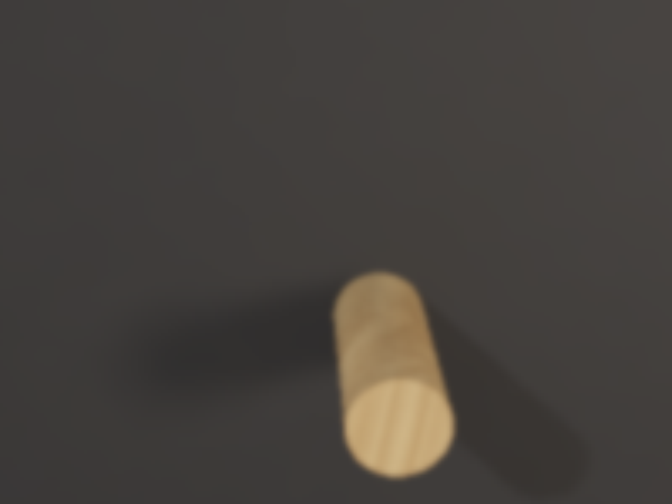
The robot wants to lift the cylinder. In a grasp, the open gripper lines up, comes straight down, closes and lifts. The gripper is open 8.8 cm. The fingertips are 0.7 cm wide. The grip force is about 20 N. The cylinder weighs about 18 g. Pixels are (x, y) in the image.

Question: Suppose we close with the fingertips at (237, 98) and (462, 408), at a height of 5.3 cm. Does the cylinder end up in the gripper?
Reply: No
